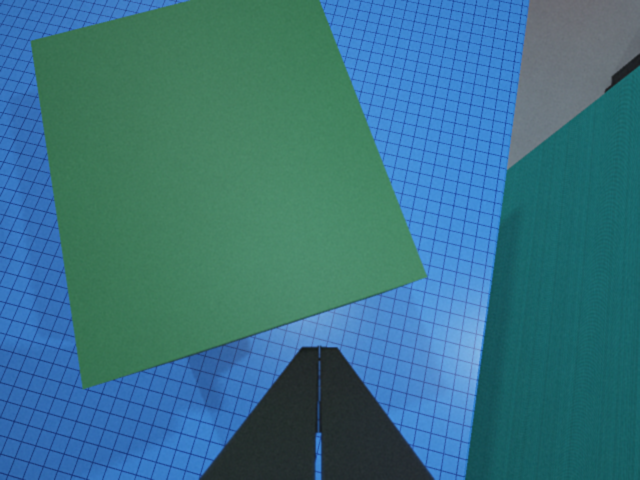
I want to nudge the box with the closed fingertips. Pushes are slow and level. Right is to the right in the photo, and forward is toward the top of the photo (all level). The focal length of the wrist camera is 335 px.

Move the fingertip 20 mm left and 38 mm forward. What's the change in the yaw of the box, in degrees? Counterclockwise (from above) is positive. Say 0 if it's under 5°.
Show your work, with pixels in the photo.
The push goes from [319, 364] to [276, 277].
In the photo, it goes mostly up.
The center of mass is at [238, 190]. Projected to the push's height, it's at [229, 176].
The push's line passes through the center of mass.
Pushing up, through the center of mass, slides it with almost no turn.
Answer: 0

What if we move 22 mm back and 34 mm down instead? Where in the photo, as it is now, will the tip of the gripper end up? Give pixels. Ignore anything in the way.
[319, 400]

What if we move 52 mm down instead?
[319, 351]
